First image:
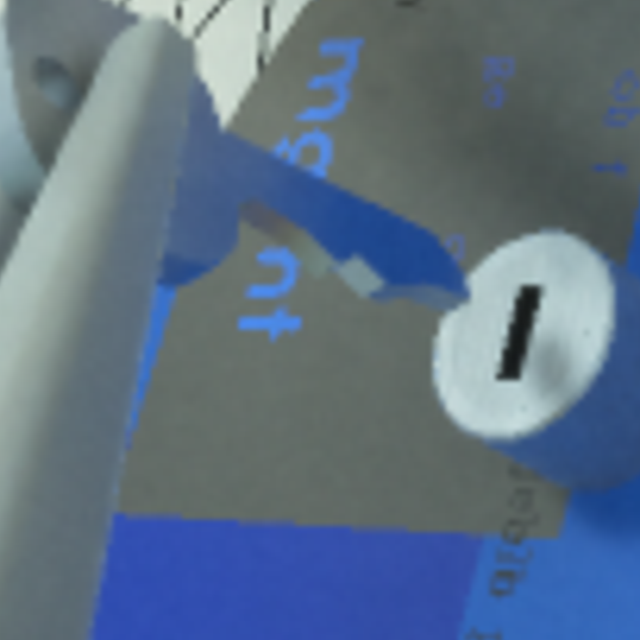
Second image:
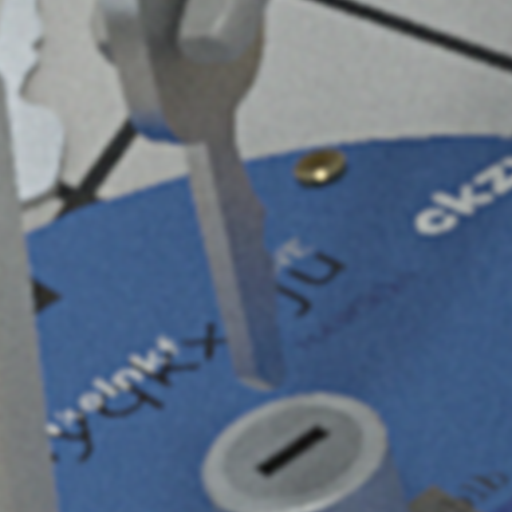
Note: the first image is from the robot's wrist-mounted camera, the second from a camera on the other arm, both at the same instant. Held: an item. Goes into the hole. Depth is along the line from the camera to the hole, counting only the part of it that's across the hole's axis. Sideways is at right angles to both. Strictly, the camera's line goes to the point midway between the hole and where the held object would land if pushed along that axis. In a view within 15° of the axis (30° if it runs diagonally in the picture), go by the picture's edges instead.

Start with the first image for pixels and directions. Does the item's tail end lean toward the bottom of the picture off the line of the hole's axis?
yes
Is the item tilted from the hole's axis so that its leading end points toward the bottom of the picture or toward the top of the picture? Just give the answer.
up
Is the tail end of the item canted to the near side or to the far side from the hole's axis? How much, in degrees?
near side, 3°
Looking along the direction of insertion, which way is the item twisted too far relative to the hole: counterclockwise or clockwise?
counterclockwise
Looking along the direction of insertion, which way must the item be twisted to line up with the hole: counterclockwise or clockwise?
clockwise
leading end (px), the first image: (457, 294)
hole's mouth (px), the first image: (520, 333)
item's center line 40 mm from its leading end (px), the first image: (77, 114)
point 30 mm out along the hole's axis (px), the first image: (273, 177)
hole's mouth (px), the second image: (292, 451)
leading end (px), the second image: (271, 382)
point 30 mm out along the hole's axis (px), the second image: (206, 186)
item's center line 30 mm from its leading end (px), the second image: (205, 88)
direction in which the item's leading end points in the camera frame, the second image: [0.21, 0.81, 0.54]
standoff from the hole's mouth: 8.3 mm
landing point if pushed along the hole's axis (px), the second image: (293, 451)
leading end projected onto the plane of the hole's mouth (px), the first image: (519, 333)
